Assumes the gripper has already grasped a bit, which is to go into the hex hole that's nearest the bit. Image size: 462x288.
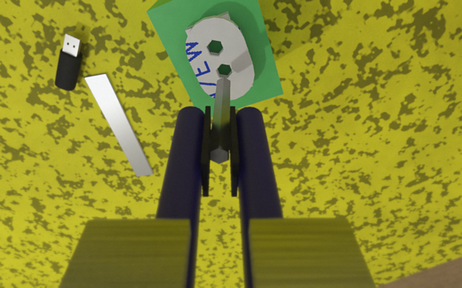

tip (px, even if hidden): (223,83)
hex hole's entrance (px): (224,71)
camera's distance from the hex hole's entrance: 14.0 cm
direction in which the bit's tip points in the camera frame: [0.01, -0.58, 0.82]
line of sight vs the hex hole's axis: 23°
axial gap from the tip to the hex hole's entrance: 8.9 mm
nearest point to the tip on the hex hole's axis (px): (224,79)
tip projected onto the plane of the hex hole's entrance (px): (223,75)
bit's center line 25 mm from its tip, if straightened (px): (223,111)
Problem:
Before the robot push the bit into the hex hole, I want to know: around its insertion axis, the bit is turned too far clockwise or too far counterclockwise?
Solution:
Too far clockwise
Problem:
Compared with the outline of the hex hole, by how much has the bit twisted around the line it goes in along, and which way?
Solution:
Clockwise, 22°.
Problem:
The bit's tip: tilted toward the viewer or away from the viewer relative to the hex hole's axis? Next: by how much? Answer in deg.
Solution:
2° away
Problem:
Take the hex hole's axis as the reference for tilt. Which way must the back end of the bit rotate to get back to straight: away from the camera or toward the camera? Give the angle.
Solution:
Away from the camera, 2°
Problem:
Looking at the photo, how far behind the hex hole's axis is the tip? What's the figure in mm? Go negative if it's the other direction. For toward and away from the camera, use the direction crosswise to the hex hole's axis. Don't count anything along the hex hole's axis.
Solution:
2.3
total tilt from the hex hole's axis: 2°
